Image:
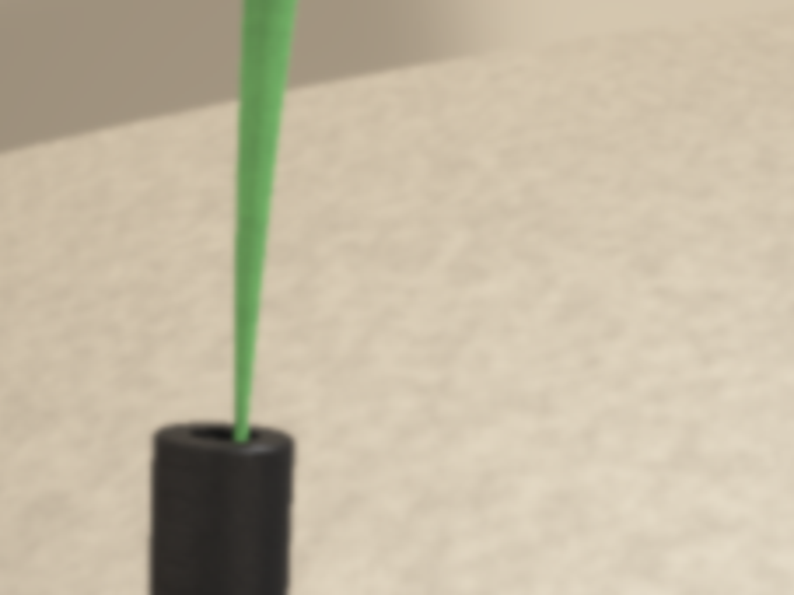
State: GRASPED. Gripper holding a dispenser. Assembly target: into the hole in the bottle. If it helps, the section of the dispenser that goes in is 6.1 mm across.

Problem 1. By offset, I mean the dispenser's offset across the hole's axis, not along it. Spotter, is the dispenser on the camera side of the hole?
Yes
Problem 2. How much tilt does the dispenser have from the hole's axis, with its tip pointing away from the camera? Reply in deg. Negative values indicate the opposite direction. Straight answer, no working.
0
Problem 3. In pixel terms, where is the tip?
[240, 440]
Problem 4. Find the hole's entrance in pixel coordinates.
[224, 434]
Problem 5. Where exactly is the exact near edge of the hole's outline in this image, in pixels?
[223, 440]
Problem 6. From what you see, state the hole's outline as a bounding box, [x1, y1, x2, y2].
[188, 427, 260, 440]
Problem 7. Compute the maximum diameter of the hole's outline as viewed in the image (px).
72
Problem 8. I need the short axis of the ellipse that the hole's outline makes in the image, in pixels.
13
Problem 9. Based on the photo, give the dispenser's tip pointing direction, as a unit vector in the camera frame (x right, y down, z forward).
[-0.08, 0.99, 0.14]
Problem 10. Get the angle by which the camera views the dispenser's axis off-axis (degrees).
80
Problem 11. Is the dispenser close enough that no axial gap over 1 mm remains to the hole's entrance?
Yes
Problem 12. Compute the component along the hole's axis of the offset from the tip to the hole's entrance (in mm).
0.2
